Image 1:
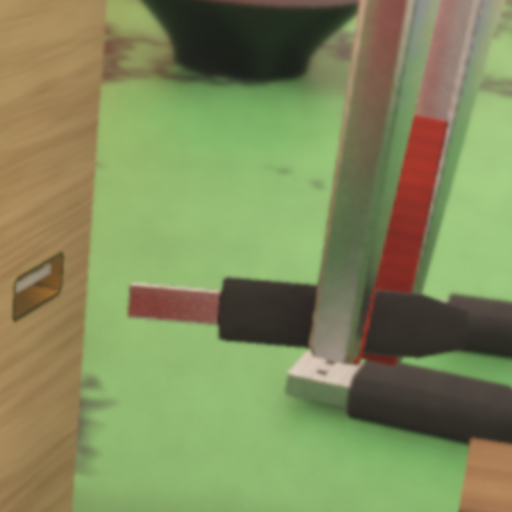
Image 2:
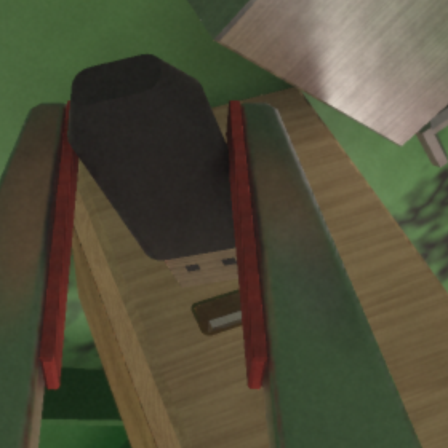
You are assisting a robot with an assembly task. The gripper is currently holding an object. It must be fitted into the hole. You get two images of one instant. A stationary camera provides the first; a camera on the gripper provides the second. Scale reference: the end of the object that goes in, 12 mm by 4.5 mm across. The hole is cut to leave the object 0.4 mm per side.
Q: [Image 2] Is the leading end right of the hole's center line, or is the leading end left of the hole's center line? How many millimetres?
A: Left, 3 mm
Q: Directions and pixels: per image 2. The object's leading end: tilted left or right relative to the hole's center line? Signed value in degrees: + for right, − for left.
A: 17
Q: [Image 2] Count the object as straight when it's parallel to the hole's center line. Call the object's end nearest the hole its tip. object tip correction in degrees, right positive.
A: -17
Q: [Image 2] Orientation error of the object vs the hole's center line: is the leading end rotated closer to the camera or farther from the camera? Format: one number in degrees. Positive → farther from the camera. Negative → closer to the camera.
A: 10
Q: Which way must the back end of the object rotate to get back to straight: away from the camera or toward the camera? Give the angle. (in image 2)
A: Away from the camera, 10°
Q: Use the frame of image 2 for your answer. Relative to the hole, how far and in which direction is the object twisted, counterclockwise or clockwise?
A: It's twisted 20° clockwise.
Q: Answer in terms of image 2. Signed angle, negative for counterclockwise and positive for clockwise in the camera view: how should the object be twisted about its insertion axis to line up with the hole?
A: -20°
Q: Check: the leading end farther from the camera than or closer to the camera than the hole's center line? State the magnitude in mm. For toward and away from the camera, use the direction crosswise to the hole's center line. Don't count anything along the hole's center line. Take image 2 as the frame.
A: Closer, 1 mm
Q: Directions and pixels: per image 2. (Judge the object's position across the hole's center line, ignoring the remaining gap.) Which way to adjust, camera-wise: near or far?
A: Far.
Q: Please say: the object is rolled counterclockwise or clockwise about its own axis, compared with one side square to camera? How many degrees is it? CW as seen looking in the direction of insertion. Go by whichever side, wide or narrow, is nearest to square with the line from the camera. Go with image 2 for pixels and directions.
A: Clockwise, 22°
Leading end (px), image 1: (131, 299)
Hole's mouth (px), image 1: (38, 286)
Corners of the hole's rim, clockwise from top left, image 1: (15, 281), (62, 254), (59, 290), (13, 319)
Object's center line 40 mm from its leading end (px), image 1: (430, 326)
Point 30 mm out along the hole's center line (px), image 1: (245, 334)
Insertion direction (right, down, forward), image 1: [-0.93, -0.20, 0.30]
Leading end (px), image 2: (219, 268)
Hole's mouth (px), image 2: (236, 308)
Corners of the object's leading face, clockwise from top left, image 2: (180, 261), (258, 248), (261, 275), (181, 288)
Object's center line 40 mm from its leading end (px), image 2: (129, 104)
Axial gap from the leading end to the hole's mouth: 12 mm
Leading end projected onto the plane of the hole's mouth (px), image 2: (215, 312)
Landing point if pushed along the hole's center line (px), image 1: (51, 281)
